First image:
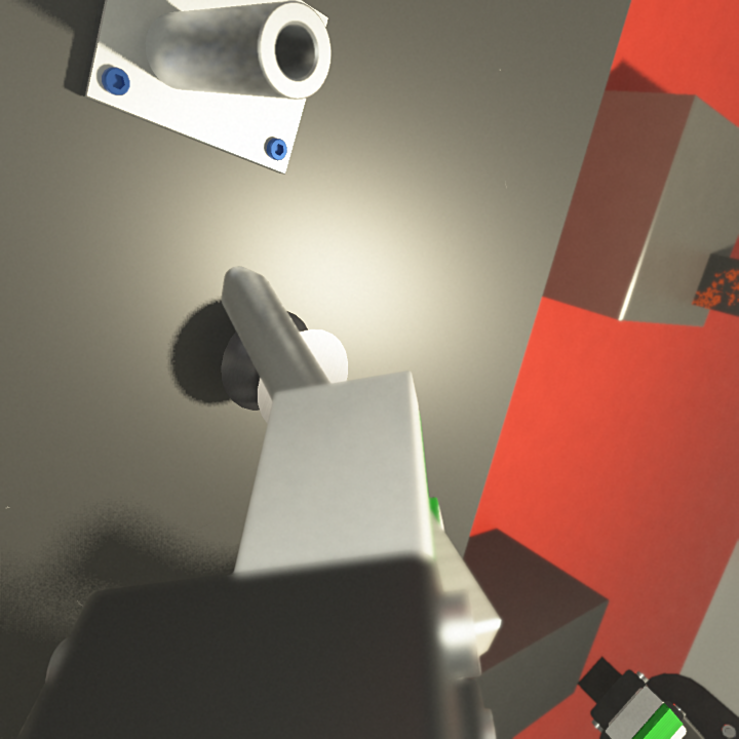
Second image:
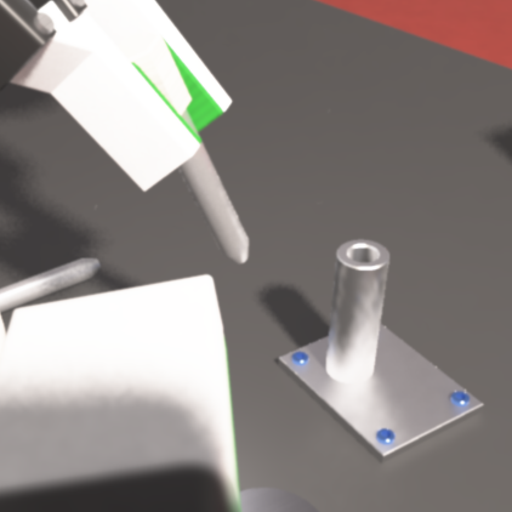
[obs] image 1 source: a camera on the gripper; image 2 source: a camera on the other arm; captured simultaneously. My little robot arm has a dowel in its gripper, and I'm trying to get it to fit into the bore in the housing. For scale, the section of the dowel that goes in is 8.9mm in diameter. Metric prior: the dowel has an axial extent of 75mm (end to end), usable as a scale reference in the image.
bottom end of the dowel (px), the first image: [236, 277]
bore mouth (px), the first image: [297, 51]
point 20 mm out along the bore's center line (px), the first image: [366, 51]
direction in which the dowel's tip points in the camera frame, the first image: [-0.44, -0.65, 0.62]
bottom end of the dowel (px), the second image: [240, 258]
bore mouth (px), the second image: [363, 253]
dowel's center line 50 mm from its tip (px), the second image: [174, 125]
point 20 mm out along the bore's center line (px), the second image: [369, 198]
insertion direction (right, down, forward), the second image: [0.05, 0.76, 0.65]
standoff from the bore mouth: 11 mm
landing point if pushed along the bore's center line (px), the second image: [240, 286]
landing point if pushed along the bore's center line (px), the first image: [208, 263]
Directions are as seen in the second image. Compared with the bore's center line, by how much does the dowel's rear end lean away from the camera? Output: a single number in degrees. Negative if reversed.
-10
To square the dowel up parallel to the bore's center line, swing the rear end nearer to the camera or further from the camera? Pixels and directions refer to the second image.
further
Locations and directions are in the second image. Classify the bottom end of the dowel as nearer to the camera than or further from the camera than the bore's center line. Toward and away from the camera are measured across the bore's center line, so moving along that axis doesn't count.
nearer
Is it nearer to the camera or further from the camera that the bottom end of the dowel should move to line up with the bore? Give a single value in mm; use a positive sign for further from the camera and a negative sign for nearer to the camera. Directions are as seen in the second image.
21
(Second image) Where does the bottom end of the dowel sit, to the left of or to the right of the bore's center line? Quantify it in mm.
left, 37 mm
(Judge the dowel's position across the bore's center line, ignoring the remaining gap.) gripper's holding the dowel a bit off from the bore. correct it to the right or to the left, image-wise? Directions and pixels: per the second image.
to the right
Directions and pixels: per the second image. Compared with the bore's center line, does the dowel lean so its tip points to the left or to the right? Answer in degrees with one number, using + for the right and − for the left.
19
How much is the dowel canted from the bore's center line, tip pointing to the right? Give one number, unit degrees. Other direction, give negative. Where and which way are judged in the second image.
19
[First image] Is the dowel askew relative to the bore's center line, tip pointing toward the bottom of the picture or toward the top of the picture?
up
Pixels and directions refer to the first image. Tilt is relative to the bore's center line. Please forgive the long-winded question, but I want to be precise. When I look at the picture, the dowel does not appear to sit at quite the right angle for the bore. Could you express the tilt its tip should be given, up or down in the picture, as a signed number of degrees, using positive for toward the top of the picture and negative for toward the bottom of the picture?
-20°
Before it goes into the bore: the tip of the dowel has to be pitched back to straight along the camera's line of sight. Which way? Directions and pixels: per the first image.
Toward the lens
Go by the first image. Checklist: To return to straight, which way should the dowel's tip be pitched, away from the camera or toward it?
The tip should be pitched 8° toward the camera.
